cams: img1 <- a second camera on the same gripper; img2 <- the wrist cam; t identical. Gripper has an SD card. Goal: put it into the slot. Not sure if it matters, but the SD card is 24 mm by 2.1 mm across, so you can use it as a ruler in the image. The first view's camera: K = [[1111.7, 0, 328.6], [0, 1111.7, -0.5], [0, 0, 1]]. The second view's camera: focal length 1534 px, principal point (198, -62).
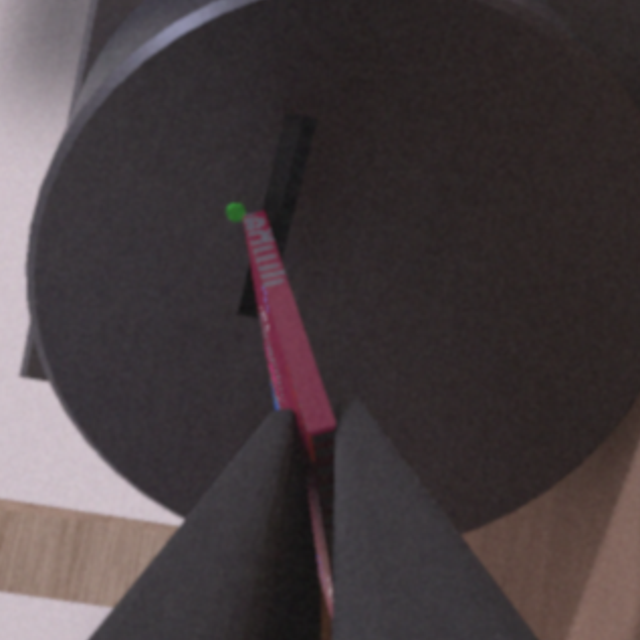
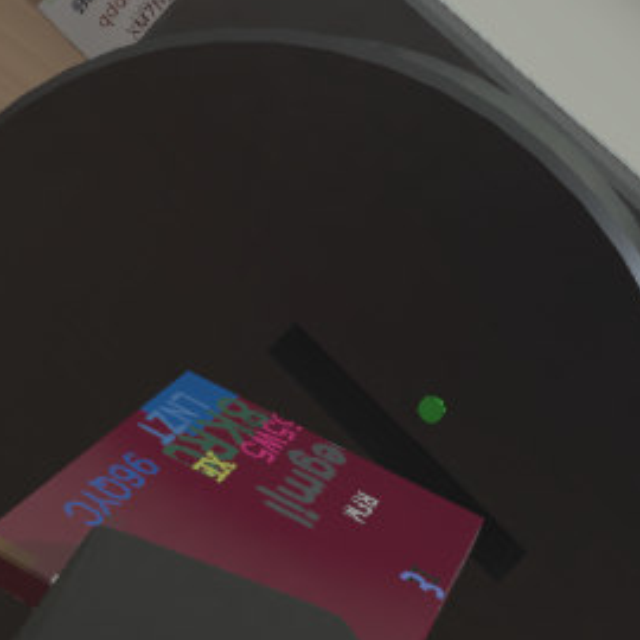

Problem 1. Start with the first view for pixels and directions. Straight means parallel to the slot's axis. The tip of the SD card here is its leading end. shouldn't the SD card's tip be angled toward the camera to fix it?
no

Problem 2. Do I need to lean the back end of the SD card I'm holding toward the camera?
Yes.

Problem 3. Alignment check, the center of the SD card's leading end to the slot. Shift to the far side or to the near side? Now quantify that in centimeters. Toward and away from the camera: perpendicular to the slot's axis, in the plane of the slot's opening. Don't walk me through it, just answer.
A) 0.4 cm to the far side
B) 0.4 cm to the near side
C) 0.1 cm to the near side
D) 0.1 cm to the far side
B

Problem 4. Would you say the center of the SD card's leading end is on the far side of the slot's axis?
Yes

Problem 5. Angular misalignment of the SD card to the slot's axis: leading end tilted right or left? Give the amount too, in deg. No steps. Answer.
Left, 9 degrees

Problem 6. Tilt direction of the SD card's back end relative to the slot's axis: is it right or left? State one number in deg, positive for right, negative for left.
9

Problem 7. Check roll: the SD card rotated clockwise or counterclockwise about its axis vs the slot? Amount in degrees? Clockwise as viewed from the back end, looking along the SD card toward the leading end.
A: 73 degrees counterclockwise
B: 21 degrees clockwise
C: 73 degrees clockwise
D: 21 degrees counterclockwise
D

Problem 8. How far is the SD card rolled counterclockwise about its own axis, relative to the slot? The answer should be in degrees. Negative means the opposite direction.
21

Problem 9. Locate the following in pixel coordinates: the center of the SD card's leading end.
(270, 314)

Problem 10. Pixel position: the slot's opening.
(276, 219)

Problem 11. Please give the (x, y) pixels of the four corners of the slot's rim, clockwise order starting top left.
(285, 112), (317, 119), (267, 319), (236, 314)

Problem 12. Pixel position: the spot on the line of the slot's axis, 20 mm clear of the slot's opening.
(279, 316)

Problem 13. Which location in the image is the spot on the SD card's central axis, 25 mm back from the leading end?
(322, 490)

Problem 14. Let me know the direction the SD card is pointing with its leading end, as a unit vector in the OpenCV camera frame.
[-0.22, -0.31, 0.93]

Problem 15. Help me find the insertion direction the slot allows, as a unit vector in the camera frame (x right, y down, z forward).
[-0.06, -0.28, 0.96]

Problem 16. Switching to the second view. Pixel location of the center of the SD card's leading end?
(327, 453)

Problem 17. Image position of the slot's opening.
(393, 449)

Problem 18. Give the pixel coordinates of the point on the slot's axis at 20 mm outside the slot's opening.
(351, 518)

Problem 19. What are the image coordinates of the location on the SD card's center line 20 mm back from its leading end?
(230, 567)

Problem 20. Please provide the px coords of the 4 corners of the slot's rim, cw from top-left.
(294, 320), (528, 552), (497, 584), (266, 351)

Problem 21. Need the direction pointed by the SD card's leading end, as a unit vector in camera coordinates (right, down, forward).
[0.38, -0.04, 0.93]

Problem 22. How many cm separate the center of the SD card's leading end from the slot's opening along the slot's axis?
1.3 cm

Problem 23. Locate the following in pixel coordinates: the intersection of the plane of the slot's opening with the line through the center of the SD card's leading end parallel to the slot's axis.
(357, 414)

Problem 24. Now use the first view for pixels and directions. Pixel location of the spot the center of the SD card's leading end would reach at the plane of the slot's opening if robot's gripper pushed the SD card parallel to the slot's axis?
(269, 249)
